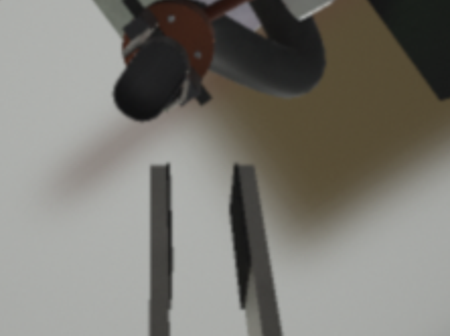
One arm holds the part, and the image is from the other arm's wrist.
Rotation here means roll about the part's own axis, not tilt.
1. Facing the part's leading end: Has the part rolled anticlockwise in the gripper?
yes
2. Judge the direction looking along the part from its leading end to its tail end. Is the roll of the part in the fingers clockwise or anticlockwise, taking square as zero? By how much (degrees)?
anticlockwise, 17°
